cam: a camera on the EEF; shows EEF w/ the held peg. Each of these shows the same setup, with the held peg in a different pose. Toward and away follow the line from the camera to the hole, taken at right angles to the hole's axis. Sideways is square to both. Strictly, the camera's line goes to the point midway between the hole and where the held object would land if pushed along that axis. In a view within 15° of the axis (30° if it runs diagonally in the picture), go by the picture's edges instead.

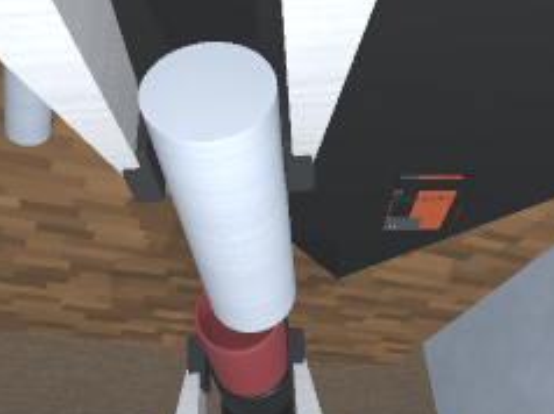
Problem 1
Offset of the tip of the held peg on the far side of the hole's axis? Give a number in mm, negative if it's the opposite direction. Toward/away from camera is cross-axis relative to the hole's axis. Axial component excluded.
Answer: -4

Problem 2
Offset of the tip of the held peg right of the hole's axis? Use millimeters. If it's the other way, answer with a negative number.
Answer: 7

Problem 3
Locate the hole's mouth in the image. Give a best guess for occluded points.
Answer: [238, 311]

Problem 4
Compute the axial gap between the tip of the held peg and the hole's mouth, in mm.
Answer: 20 mm

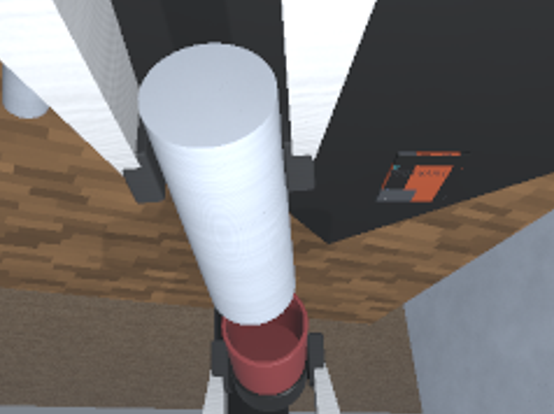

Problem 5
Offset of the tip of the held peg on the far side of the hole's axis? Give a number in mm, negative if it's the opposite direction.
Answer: 5

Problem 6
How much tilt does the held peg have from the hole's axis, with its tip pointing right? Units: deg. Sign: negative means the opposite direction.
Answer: 2

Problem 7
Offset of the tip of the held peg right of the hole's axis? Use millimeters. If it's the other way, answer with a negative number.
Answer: -3

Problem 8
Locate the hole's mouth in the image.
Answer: [265, 322]

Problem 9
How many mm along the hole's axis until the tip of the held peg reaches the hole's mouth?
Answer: Can't tell exactly from this far: probably 22 to 47 mm. A closer look would help.

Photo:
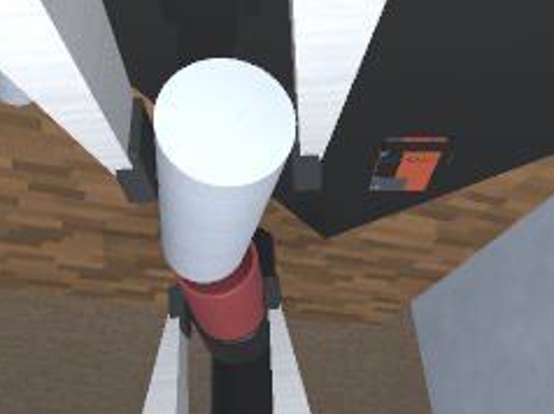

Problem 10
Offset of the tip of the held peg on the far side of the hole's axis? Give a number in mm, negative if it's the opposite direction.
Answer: -5

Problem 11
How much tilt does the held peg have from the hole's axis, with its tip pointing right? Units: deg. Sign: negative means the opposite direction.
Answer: -7

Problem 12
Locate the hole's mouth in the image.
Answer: [215, 258]

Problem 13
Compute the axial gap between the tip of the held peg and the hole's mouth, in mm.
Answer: 25 mm

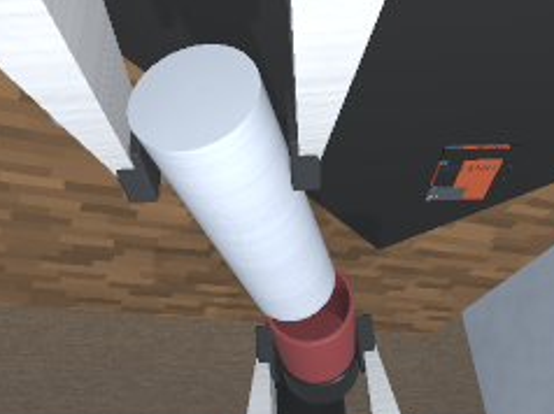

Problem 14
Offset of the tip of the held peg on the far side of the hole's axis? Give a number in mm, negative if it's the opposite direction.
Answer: 2

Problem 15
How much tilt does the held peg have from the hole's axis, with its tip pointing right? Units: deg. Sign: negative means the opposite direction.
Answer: 7

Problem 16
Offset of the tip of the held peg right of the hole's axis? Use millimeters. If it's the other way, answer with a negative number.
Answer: -4

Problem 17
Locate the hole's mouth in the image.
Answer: [308, 301]

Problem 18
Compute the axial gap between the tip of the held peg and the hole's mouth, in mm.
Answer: 15 mm

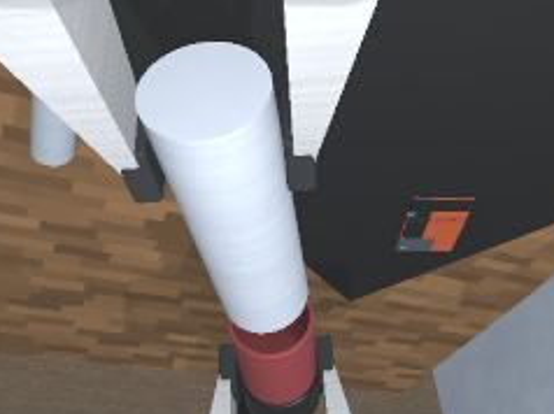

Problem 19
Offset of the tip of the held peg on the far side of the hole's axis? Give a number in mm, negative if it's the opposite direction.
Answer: -5

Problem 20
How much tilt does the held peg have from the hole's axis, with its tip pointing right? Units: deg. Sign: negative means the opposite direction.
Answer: 3

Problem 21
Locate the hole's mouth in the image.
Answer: [270, 316]

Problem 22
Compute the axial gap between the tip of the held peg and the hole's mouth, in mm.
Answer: 27 mm

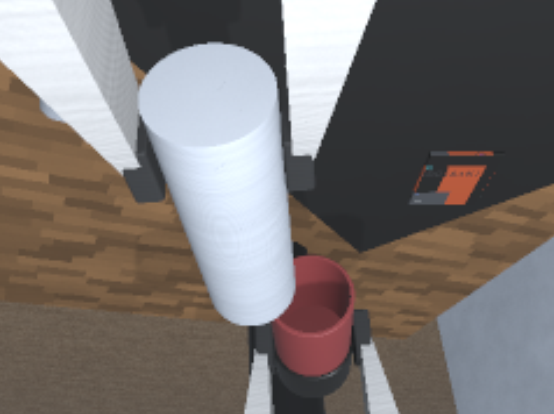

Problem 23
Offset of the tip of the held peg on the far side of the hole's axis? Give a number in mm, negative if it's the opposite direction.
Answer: -1

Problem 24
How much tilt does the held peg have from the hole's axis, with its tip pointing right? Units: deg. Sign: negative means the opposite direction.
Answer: 0

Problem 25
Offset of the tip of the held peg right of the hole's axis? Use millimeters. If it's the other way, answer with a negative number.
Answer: -20

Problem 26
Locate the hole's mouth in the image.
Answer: [310, 294]

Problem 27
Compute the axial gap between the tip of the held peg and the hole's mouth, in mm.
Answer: 17 mm

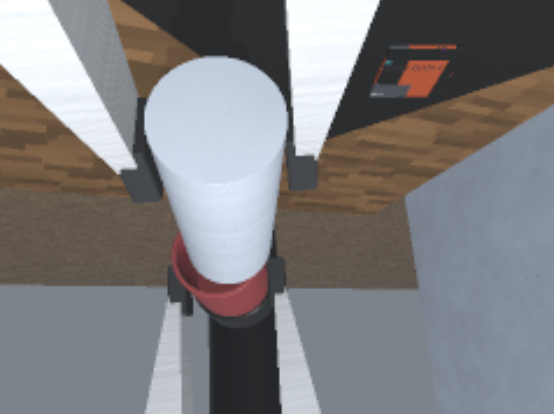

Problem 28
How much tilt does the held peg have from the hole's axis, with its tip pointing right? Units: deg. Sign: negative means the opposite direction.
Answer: -5

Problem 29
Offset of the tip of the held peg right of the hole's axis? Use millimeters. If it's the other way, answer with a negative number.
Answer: 5

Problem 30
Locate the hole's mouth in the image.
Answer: [216, 252]

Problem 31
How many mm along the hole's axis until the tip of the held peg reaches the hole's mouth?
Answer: Can't tell exactly from this far: probably 0 to 23 mm. A closer look would help.

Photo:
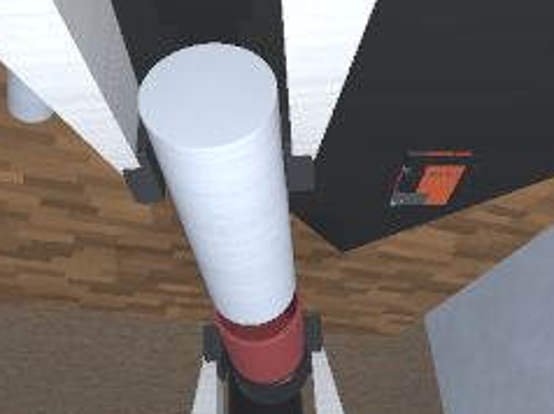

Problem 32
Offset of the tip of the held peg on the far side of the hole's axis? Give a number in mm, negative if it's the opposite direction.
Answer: 0

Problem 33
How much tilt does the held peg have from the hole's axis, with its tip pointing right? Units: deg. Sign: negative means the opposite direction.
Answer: 0

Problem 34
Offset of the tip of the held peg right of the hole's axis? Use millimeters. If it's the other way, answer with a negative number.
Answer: 0

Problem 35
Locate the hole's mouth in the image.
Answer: [256, 301]

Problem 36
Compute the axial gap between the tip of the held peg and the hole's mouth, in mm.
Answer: 15 mm
